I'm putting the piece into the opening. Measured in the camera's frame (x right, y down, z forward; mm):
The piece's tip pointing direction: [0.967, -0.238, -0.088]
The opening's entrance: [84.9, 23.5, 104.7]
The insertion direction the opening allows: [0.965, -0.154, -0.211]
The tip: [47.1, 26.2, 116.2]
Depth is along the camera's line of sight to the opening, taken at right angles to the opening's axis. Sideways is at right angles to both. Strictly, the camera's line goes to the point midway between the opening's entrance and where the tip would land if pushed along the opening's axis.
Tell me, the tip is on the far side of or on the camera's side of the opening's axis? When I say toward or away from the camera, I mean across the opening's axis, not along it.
Far side
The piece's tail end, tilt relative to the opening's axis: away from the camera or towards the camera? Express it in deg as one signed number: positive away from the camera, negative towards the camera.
-5
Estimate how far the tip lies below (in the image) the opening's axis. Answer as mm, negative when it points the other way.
-4.0
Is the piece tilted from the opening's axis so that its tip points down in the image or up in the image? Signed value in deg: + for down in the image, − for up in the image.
-7
